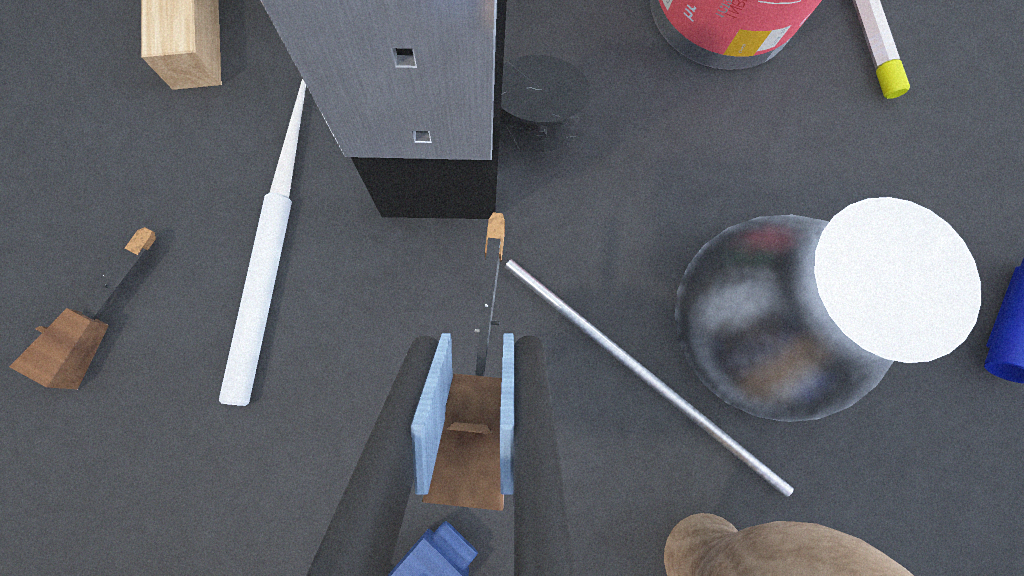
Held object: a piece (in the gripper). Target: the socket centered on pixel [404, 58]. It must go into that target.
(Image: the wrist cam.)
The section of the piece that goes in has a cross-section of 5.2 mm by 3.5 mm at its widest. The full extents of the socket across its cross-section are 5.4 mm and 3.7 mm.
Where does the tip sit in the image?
(498, 215)
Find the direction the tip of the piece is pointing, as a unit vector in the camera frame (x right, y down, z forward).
[0.10, -0.96, 0.27]
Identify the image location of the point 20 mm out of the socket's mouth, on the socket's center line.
(399, 152)
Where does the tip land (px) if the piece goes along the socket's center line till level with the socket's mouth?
(498, 114)
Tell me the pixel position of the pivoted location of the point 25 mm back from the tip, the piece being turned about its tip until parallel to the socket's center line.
(497, 327)
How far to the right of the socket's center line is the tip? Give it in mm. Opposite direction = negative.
20
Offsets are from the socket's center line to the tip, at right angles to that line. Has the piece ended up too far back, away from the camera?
Yes
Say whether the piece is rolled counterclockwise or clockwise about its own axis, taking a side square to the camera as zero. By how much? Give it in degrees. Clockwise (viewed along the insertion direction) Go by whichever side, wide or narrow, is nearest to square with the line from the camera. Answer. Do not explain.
4° counterclockwise
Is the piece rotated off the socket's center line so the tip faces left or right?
right
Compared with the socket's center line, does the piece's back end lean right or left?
left
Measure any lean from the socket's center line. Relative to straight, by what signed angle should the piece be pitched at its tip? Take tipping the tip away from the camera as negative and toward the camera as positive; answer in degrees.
+2°
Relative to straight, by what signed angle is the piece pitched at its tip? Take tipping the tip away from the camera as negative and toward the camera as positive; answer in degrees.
-2°
